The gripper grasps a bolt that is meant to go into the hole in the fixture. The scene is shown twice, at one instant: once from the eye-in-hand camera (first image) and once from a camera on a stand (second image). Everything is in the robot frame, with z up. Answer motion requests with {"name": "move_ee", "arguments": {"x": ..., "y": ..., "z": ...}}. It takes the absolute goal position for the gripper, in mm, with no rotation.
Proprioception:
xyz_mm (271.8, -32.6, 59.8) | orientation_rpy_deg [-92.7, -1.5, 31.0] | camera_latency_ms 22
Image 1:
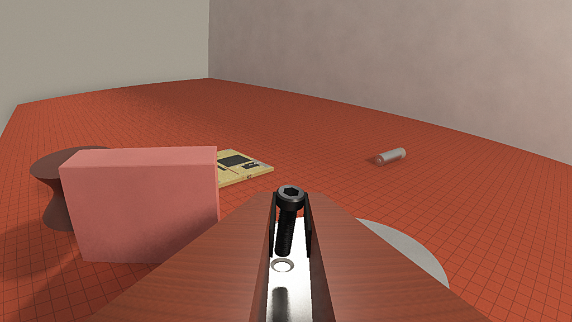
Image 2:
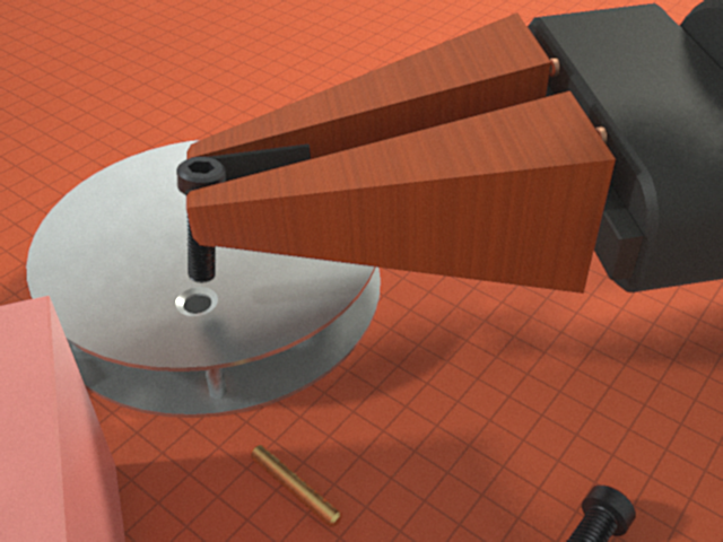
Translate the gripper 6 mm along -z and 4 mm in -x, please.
{"name": "move_ee", "arguments": {"x": 267.8, "y": -32.6, "z": 53.8}}
